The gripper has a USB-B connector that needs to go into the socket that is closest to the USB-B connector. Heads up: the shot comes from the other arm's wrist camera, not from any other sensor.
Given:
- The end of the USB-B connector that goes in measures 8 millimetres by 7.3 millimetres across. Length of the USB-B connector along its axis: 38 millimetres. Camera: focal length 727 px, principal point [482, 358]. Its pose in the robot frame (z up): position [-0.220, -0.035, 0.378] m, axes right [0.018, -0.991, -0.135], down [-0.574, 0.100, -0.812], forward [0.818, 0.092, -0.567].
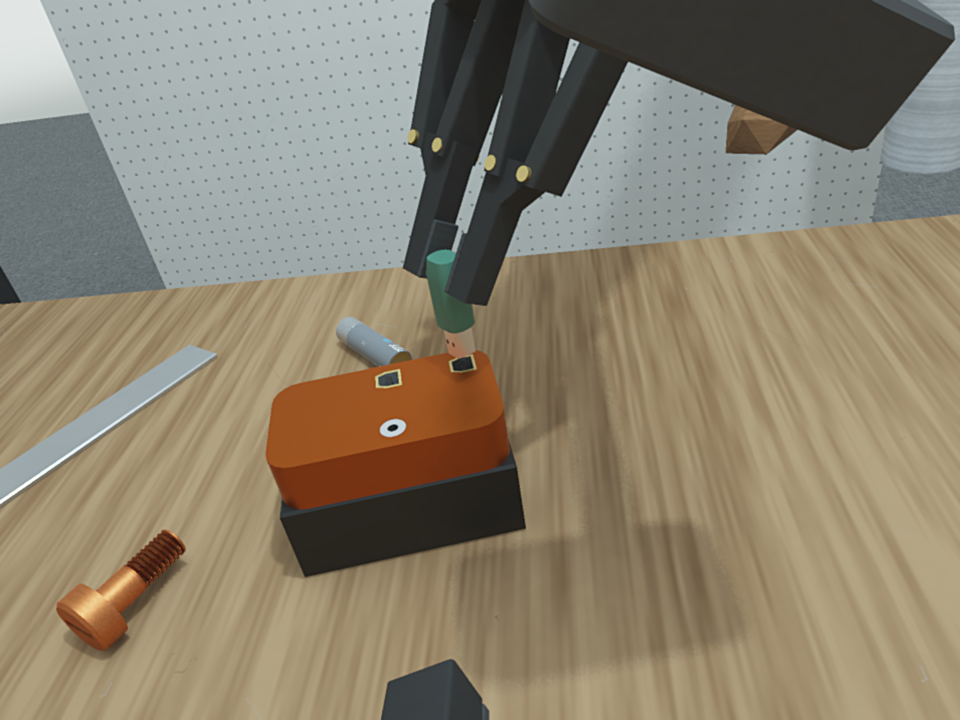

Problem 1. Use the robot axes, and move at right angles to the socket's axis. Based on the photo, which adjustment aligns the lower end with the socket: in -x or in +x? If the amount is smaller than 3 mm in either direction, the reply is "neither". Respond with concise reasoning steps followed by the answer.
Move right ≈ -0.4 mm, along [0.15, -0.99, 0.00]
Move away from the camera ≈ -1.3 mm, along [0.99, 0.15, 0.00]
x: -0.4 × 0.15 + -1.3 × 0.99 = -1.3 mm
=> neither
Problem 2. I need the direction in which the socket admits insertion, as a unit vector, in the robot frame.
[0.00, 0.00, -1.00]
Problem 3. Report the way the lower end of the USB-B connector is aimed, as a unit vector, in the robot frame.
[-0.04, -0.01, -1.00]
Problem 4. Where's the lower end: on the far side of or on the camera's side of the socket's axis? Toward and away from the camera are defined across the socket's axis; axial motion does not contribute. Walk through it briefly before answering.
Lower end at [461, 352], socket at [462, 364]
Gap along the axis ≈ 4.5 mm
Pushed straight in, it lands at [463, 362]
Its miss has a component of 2.0 px away from the camera
Scale that way ≈ 1.55 px/mm
Offset = 2.0 / 1.55 = 1.3 mm
=> far side
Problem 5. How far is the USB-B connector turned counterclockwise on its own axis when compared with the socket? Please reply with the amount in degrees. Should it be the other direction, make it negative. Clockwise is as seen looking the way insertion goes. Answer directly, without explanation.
29
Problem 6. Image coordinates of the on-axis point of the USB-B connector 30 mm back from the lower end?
[447, 278]
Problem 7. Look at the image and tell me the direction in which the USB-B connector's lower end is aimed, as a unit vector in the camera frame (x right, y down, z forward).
[0.14, 0.83, 0.54]
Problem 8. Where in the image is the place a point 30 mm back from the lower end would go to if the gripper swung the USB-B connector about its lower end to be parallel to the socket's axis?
[447, 280]
